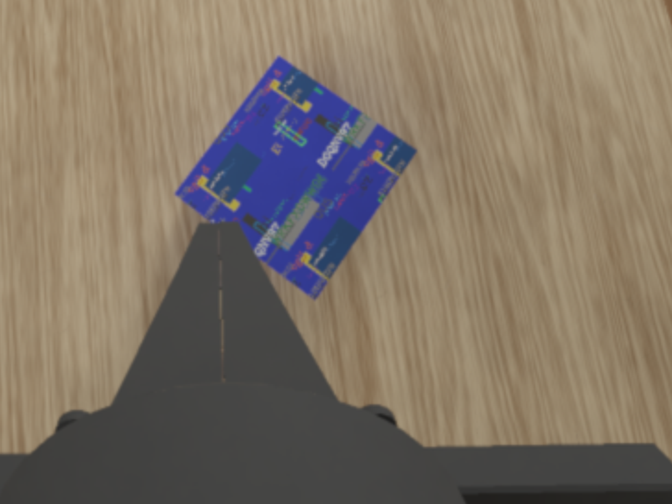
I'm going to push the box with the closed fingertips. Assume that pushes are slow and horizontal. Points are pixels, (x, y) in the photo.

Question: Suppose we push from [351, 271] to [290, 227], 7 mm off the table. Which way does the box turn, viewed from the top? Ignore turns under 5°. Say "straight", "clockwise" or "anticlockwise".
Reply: clockwise
